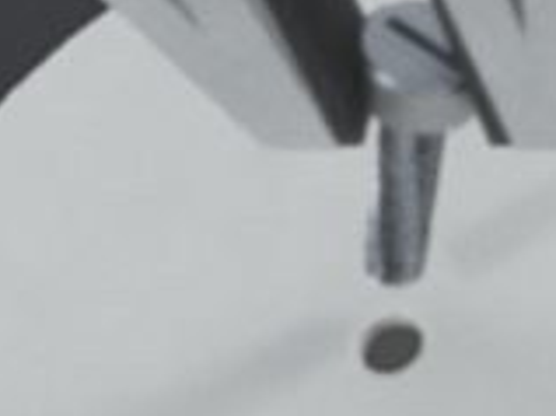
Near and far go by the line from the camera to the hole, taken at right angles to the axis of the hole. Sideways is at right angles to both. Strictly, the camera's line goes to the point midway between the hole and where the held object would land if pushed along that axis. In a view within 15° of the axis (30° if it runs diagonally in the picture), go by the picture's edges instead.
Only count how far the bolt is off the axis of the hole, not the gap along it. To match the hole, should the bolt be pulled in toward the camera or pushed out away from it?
Pulled in
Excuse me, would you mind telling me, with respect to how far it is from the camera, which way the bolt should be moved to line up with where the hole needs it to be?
Nearer the camera
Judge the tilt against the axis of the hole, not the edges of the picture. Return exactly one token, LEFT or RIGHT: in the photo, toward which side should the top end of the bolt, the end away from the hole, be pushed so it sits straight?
LEFT
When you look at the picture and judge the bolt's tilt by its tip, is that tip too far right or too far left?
The tip is too far left.
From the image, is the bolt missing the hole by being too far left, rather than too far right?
No
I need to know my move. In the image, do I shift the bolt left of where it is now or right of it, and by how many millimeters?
Left of it, 3.0 mm
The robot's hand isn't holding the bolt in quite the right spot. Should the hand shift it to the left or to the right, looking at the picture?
It should shift it to the left.
